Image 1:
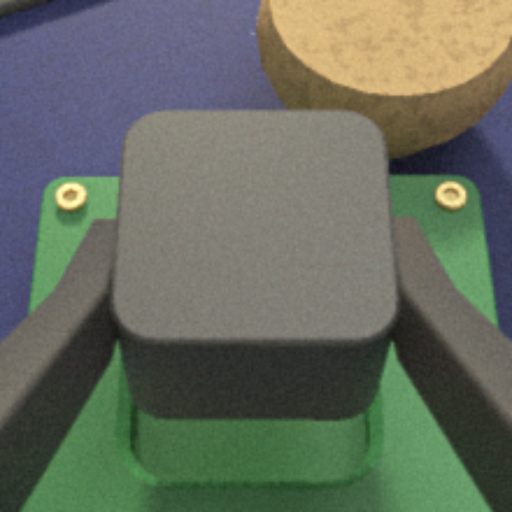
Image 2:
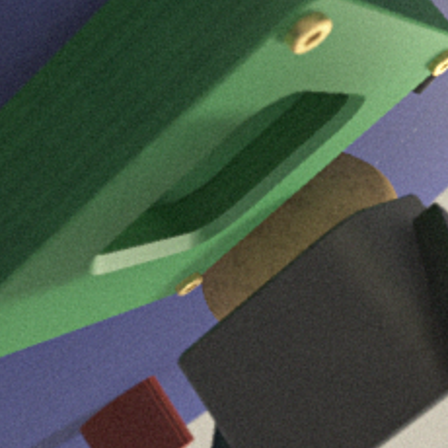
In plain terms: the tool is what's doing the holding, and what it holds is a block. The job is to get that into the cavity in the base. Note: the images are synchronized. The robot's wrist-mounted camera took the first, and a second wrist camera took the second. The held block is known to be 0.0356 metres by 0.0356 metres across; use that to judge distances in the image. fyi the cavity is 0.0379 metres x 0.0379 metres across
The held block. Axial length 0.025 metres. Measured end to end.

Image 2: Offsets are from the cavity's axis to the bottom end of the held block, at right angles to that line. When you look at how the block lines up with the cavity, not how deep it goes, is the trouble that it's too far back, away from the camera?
Yes

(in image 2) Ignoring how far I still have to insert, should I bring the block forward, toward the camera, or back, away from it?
I should bring it forward.

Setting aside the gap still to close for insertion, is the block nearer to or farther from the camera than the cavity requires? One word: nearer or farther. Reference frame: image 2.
farther
